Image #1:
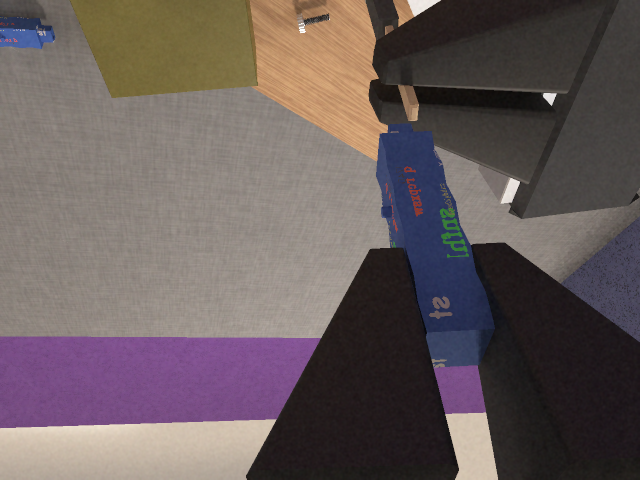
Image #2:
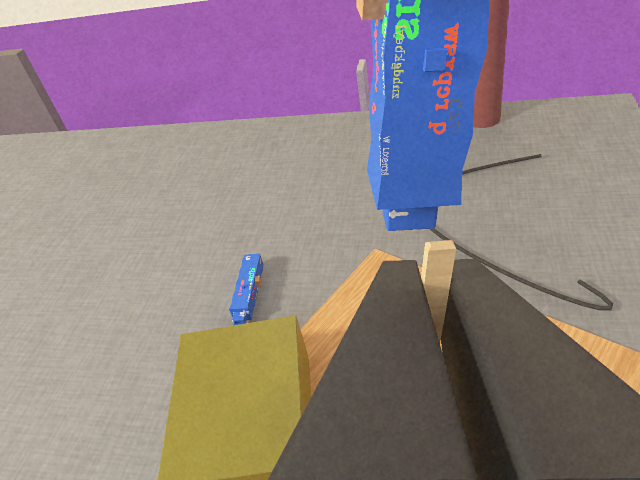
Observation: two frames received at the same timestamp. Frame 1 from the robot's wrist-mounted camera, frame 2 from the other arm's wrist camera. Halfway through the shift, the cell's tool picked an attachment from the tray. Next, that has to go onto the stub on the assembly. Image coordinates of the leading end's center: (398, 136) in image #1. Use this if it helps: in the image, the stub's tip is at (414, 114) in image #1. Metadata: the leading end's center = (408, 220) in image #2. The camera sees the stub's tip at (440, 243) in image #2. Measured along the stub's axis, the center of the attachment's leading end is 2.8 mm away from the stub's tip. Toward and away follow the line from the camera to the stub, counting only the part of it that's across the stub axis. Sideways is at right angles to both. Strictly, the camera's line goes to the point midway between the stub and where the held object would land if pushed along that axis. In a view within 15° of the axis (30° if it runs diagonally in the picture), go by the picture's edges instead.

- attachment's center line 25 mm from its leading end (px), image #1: (412, 190)
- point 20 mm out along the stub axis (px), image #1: (426, 154)
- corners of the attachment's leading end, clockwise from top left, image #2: (381, 212), (428, 209), (436, 229), (387, 232)
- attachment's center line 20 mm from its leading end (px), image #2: (416, 136)
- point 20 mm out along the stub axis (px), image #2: (452, 160)
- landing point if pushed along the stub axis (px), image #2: (407, 231)
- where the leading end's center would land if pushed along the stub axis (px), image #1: (396, 131)
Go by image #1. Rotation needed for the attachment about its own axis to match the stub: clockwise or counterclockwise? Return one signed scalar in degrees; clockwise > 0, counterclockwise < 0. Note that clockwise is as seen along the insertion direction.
-2
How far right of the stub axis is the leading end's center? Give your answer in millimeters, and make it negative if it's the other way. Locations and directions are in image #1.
-7
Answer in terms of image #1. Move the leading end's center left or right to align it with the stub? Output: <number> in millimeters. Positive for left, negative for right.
-7
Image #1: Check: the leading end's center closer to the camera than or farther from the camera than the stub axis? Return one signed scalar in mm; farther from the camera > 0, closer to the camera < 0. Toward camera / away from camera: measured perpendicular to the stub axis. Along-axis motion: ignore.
4
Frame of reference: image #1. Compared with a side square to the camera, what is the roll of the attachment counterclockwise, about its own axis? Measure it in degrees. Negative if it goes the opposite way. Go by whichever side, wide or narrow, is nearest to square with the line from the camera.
-17
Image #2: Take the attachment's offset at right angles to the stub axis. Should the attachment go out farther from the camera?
No
